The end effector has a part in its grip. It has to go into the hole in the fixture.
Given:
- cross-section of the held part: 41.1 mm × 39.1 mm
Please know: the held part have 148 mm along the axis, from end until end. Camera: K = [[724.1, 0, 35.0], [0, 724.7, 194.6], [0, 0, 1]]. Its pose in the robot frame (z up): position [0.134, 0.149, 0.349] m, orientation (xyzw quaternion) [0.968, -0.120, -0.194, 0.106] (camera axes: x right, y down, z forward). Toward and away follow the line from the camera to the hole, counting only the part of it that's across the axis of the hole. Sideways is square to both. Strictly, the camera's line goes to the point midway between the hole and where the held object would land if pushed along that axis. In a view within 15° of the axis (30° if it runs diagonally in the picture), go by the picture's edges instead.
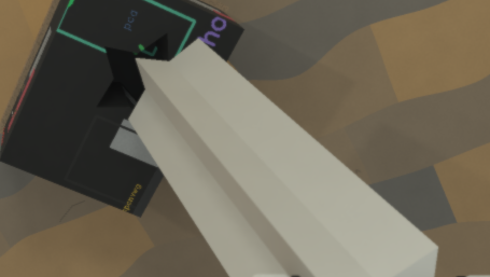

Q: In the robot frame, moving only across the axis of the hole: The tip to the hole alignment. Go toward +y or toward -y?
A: +y
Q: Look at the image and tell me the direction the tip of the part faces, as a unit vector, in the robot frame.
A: [-0.38, 0.35, -0.85]
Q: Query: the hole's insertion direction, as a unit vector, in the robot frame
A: [-0.28, 0.25, -0.93]
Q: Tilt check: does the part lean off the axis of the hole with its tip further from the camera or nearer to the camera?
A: Nearer
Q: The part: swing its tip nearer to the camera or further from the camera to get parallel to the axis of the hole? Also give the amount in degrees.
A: Further, 8 degrees
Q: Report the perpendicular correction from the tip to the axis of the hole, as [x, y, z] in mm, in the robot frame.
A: [-9.9, 1.6, 3.4]
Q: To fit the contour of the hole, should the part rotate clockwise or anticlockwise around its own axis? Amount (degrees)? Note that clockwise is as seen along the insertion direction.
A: Clockwise, 3 degrees
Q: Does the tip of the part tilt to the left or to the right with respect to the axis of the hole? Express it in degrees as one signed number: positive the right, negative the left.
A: -5
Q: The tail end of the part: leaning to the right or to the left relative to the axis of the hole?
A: Right
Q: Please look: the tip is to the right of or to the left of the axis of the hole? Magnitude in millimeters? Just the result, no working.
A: Right, 9.8 mm
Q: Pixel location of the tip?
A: [174, 89]
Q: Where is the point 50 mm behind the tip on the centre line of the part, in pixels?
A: [220, 141]
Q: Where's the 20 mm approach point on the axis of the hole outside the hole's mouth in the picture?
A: [149, 95]
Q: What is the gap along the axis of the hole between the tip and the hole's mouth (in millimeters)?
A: 15.7 mm
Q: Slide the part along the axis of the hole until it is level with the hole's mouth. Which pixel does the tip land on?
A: [168, 78]
